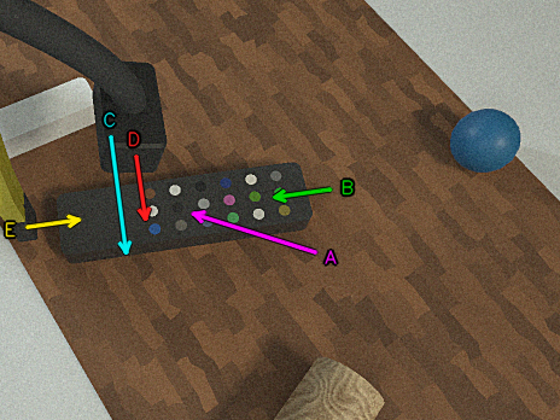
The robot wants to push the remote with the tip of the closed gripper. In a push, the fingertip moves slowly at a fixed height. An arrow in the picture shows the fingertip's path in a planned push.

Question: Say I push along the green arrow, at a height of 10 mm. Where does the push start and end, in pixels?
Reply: From [330, 189] to [274, 197]

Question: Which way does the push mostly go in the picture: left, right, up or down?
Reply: left

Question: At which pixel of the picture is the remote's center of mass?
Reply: [184, 212]

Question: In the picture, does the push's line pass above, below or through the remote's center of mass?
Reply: Through it

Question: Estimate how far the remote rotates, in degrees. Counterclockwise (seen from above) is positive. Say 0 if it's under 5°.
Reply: 0
